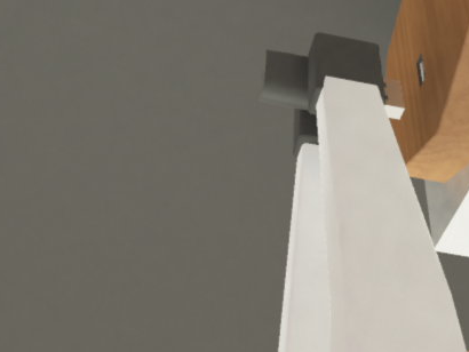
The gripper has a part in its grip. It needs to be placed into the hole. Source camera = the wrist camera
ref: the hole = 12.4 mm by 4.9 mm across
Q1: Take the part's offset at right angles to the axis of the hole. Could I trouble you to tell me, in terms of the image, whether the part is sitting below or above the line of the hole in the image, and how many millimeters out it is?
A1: Below, 10.0 mm
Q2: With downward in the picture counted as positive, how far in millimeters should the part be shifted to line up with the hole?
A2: -10.0 mm
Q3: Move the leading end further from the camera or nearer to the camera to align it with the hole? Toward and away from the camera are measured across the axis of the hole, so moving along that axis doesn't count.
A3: Further
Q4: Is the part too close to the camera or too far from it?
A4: Too close
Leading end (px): [400, 100]
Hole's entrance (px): [420, 70]
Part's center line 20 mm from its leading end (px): [333, 87]
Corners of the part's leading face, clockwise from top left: [400, 80], [405, 109], [399, 120], [395, 91]
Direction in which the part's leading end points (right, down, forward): [0.97, 0.18, 0.17]
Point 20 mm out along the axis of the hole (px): [358, 57]
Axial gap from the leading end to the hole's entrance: 7.4 mm
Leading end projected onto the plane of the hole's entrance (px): [424, 104]
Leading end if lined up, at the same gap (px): [397, 65]
